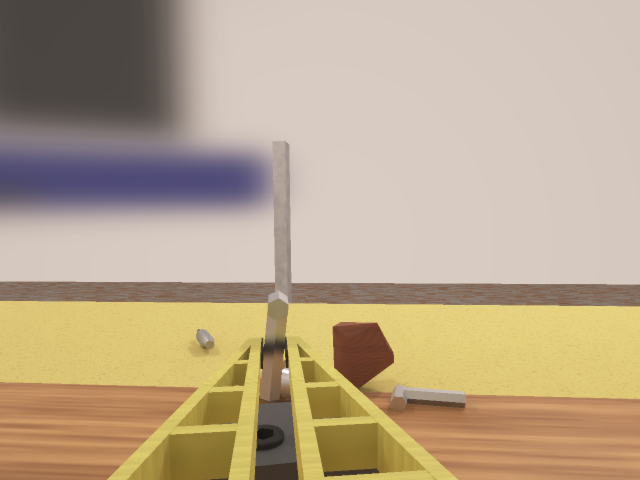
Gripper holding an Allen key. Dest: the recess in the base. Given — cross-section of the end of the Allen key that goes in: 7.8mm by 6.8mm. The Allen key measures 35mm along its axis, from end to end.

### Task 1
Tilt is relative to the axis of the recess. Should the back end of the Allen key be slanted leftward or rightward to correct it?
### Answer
It should be slanted leftward.
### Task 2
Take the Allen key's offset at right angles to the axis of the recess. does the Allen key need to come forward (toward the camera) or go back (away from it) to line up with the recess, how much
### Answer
forward, 6.2 mm
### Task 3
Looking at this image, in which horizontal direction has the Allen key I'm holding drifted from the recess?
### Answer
To the right.
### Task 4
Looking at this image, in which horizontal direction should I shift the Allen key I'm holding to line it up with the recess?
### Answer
To the left.
